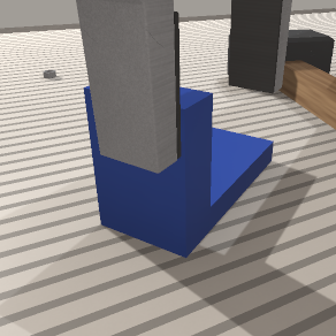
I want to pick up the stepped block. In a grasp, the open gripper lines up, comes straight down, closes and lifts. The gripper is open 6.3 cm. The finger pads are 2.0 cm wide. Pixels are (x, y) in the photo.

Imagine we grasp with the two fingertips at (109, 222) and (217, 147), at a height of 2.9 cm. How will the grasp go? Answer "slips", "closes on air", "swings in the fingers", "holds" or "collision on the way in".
holds
